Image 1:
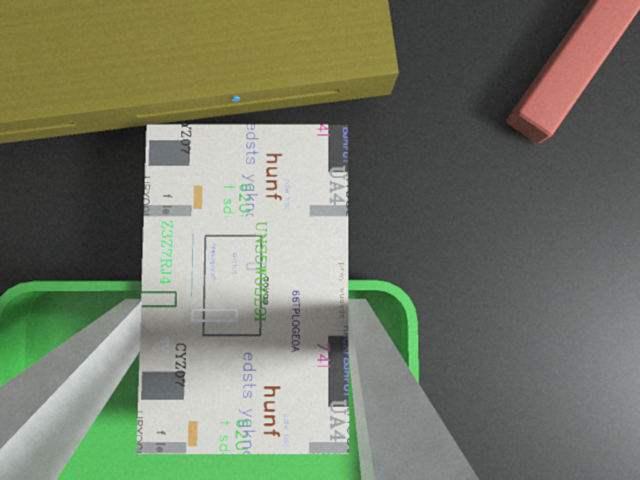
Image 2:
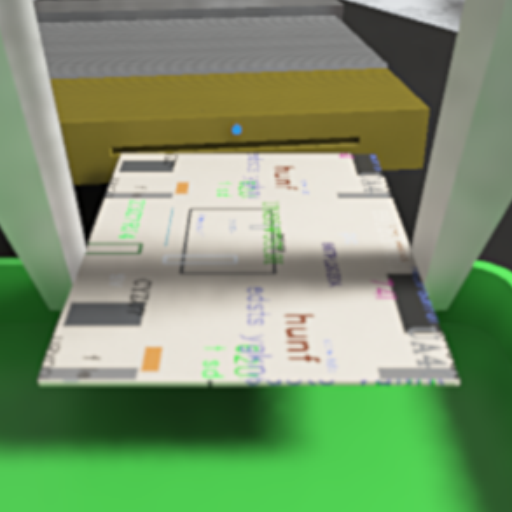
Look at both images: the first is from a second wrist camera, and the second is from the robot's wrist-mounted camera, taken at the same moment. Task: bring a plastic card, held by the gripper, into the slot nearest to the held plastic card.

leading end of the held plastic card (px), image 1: (247, 124)
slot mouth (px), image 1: (238, 103)
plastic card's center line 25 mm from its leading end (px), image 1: (246, 216)
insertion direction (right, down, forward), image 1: [-0.13, -0.99, 0.08]
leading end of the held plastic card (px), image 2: (248, 155)
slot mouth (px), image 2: (236, 146)
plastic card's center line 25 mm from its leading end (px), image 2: (248, 200)
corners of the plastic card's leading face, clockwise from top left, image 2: (128, 153), (368, 153), (368, 157), (128, 157)
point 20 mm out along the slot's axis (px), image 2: (248, 179)
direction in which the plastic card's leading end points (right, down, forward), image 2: [0.00, -0.54, 0.84]
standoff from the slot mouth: 6 mm
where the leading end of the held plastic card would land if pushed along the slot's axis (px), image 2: (244, 146)
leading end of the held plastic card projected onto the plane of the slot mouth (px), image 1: (244, 102)
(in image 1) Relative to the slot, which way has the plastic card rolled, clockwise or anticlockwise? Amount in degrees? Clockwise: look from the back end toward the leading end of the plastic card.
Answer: 0 degrees
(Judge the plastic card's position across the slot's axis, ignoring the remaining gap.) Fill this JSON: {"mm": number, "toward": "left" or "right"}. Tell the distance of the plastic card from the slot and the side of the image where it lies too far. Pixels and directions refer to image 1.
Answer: {"mm": 2, "toward": "right"}
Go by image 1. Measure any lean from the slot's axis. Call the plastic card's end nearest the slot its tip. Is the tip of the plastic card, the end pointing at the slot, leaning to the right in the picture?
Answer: Yes
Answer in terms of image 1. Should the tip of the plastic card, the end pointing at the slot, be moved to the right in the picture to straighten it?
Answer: No
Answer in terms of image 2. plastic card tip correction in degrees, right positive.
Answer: -7
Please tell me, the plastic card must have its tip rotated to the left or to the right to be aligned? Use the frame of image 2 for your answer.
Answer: To the left.
